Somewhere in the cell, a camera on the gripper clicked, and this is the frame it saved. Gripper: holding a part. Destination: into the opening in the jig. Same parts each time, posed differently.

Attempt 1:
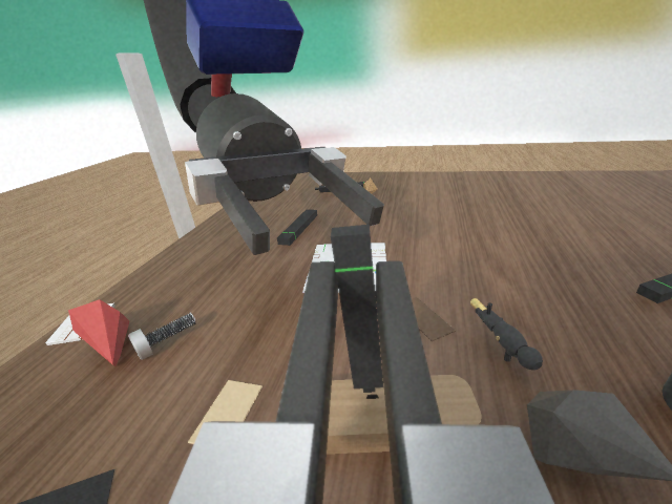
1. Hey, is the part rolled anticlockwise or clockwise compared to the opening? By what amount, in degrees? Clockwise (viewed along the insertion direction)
Clockwise, 2 deg

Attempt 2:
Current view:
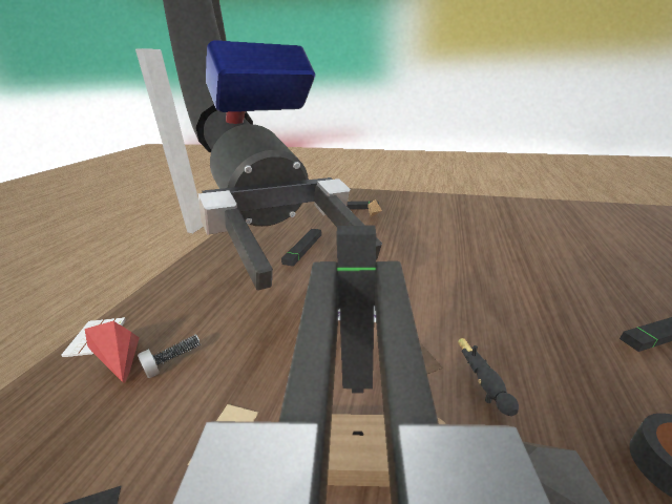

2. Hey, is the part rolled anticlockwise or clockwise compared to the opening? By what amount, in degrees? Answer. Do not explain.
0 deg

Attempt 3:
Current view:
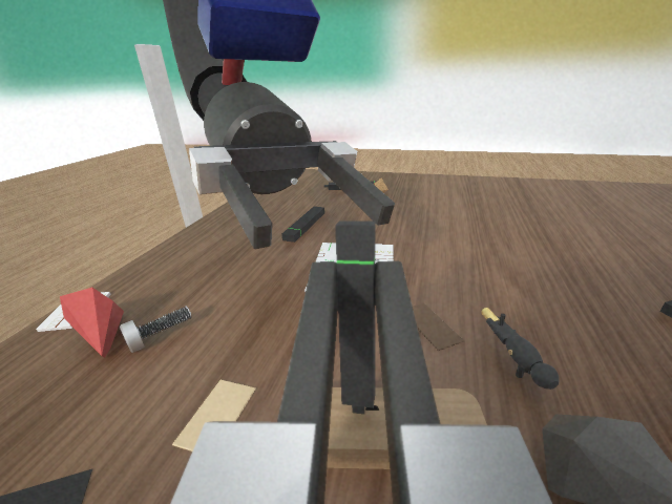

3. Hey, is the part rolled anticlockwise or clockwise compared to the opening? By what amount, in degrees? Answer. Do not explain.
Clockwise, 8 deg

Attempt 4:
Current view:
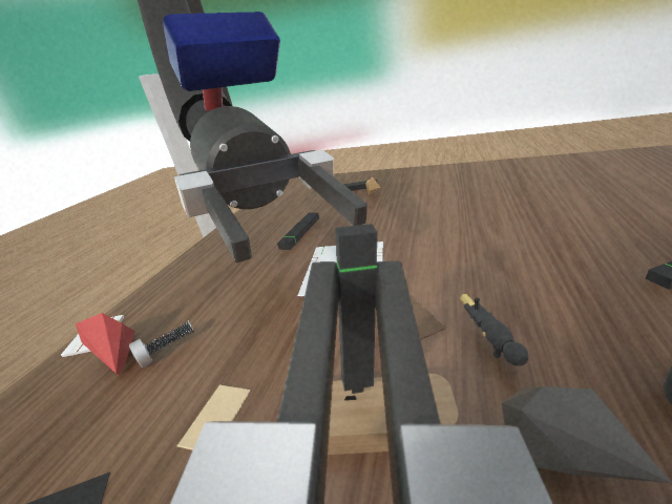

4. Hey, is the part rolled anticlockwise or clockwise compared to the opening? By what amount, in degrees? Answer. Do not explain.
Anticlockwise, 12 deg

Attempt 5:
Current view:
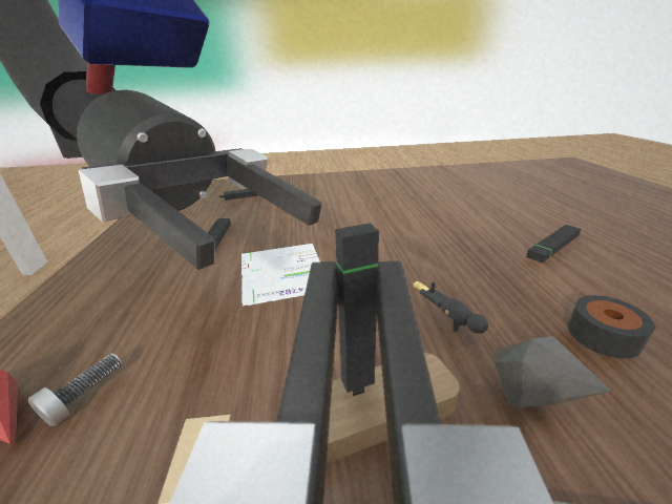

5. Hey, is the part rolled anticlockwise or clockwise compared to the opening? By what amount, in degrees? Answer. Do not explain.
0 deg

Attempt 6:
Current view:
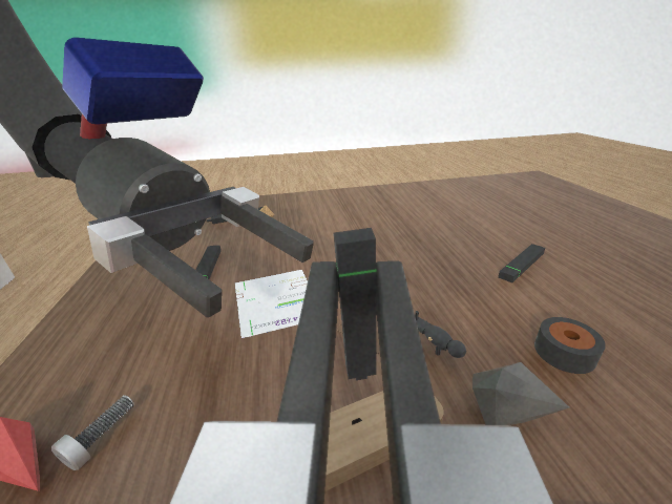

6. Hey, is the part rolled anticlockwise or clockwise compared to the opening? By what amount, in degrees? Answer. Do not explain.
Clockwise, 16 deg

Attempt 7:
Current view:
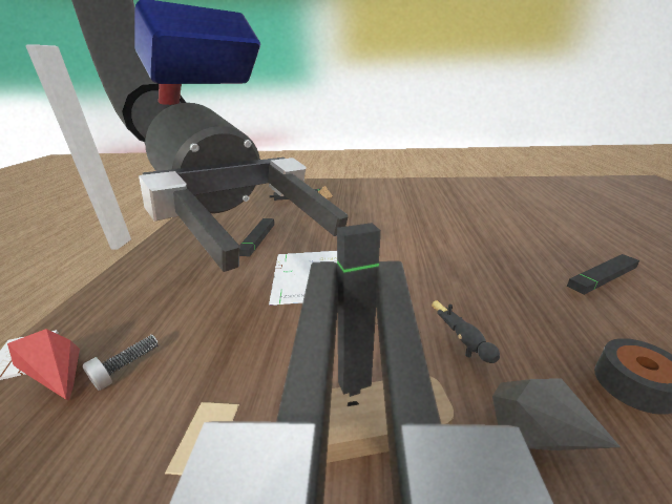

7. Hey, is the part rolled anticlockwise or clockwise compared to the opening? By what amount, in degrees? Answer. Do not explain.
Anticlockwise, 10 deg

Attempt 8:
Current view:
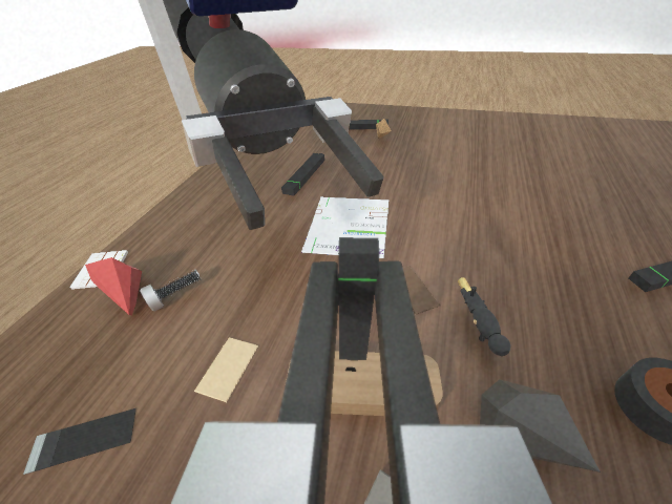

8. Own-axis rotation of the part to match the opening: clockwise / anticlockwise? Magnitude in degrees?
Clockwise, 2 deg
